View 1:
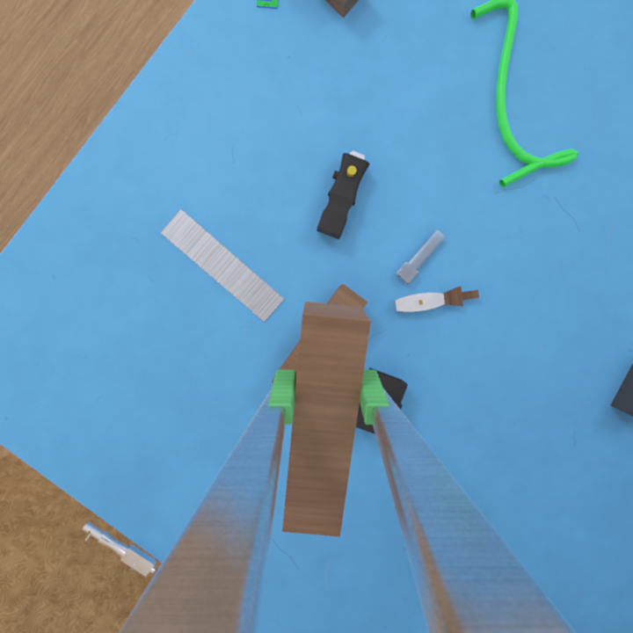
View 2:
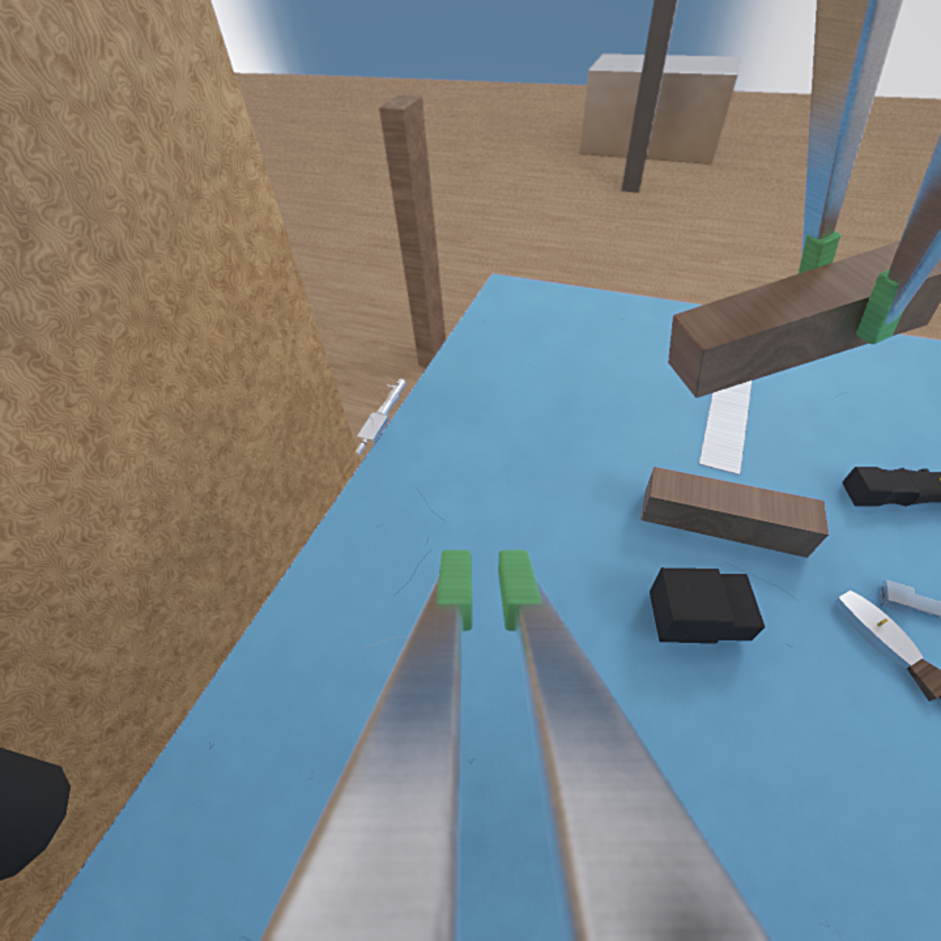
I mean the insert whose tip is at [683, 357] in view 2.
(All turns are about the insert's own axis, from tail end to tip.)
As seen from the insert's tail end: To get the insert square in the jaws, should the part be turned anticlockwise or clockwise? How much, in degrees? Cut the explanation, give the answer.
anticlockwise, 0.5°
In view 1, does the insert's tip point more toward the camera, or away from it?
away
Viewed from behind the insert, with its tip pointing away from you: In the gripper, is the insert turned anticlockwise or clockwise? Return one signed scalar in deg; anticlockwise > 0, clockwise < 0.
-0.5
